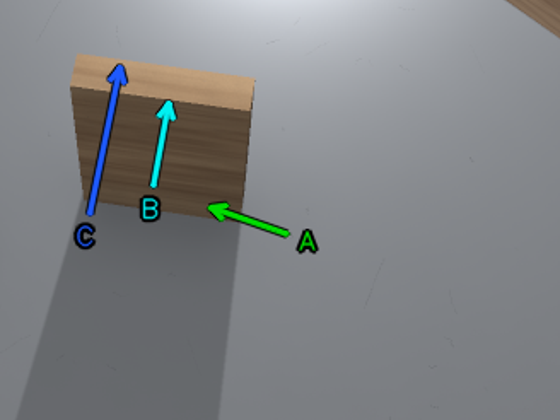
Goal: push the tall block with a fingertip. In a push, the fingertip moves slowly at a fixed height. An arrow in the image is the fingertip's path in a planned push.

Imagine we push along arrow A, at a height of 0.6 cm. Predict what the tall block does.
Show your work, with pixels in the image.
The push goes from (286, 233) to (211, 207).
In the image, it goes mostly left.
The center of mass is at (163, 143). Projected to the push's height, it's at (164, 190).
The push's line passes through the center of mass.
Pushing left, through the center of mass, slides it with almost no turn.
Answer: It slides along with almost no turn.
